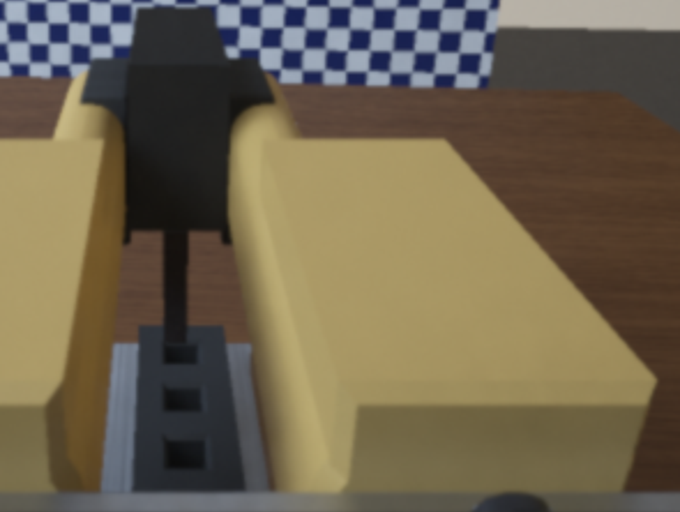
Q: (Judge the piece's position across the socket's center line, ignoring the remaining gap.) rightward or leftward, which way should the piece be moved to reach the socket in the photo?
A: rightward
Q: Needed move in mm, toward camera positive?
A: 6 mm
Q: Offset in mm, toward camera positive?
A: -6 mm
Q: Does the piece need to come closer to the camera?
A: Yes.
